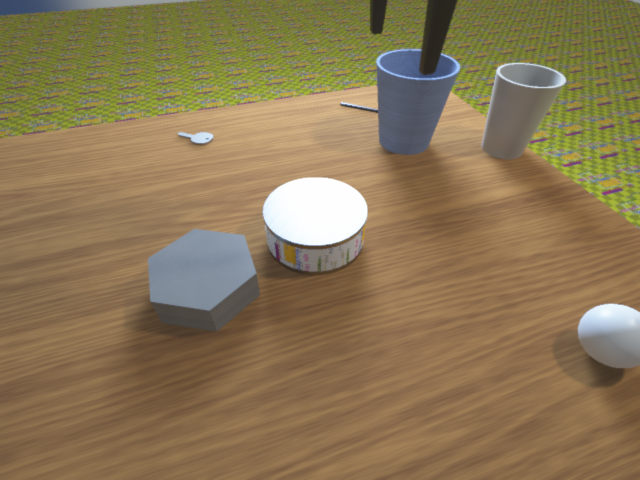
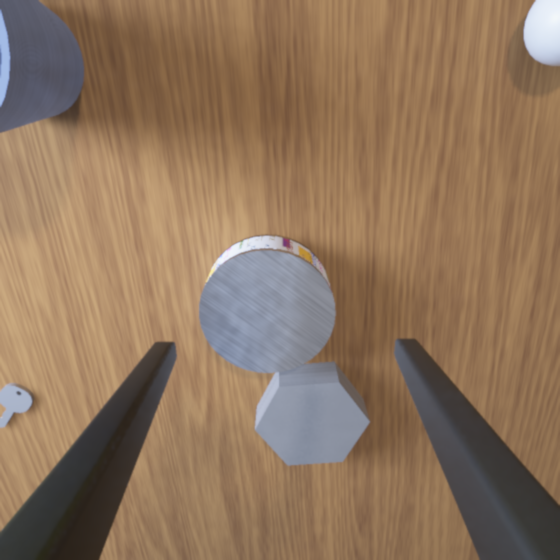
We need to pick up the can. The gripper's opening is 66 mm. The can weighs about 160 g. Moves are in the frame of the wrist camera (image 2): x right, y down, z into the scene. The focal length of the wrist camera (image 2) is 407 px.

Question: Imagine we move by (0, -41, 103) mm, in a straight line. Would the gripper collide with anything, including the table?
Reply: No
